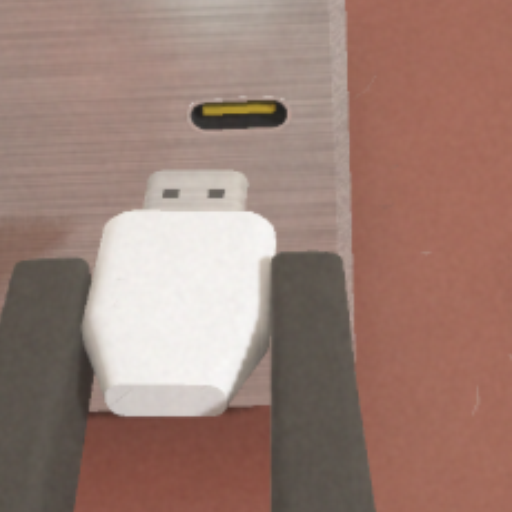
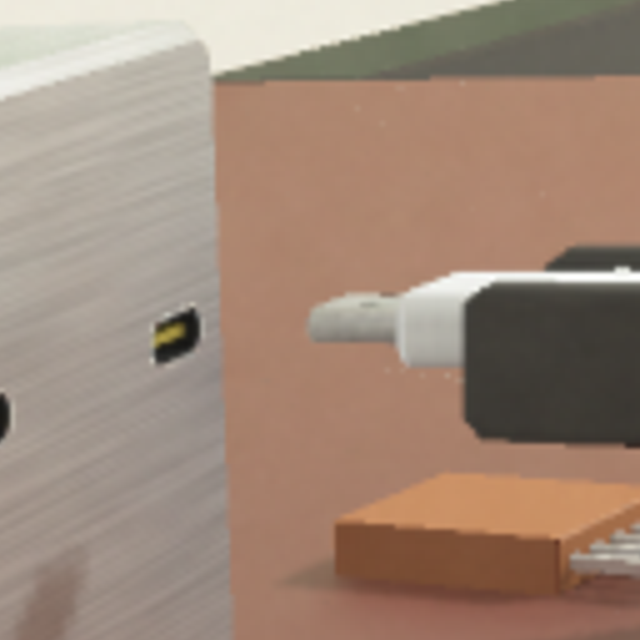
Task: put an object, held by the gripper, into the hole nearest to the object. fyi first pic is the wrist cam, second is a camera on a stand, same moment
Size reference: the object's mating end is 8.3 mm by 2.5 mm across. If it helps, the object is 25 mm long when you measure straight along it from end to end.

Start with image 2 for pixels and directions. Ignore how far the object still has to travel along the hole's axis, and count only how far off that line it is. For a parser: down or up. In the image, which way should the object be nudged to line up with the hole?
down
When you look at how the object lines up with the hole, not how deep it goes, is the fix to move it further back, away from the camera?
Yes
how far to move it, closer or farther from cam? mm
farther, 3.2 mm
